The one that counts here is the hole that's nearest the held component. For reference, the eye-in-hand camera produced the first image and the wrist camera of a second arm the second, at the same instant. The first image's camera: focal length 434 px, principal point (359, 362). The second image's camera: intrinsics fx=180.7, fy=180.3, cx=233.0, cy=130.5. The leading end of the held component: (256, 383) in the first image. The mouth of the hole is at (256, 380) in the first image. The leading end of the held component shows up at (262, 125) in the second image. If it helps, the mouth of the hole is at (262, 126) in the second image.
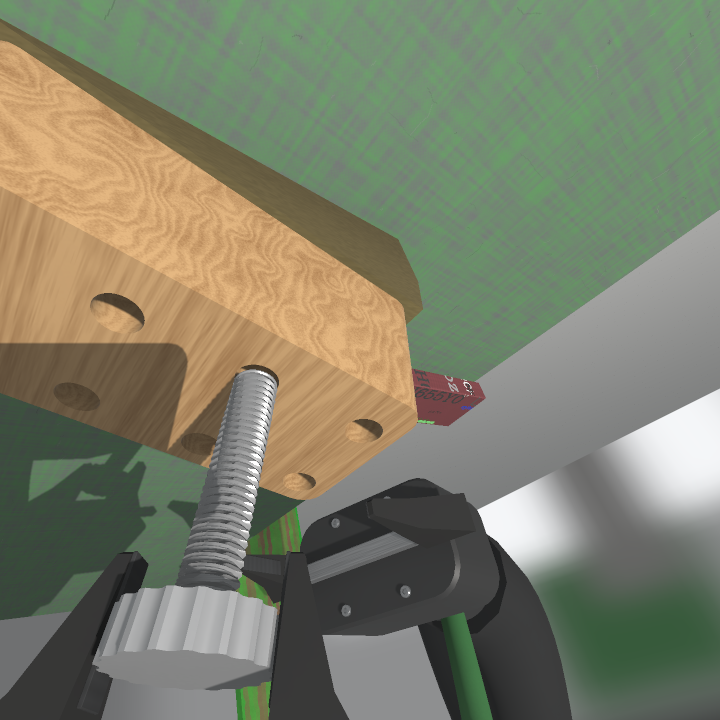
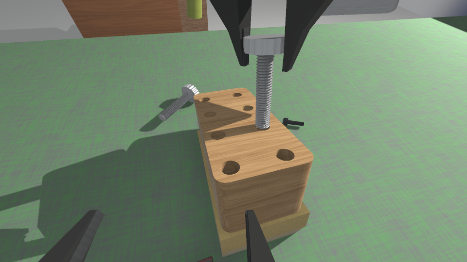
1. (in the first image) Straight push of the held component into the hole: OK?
Yes. It's lined up and straight, so slide it straight in.
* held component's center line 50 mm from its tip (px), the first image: (210, 573)
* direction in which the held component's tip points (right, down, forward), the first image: [0.00, -0.69, 0.72]
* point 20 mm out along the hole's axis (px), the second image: (263, 104)
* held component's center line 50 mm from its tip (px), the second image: (265, 62)
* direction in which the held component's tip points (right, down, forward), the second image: [0.05, 0.84, 0.54]
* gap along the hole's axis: 0.12 cm
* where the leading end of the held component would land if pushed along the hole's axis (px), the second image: (262, 126)
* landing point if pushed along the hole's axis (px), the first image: (256, 380)
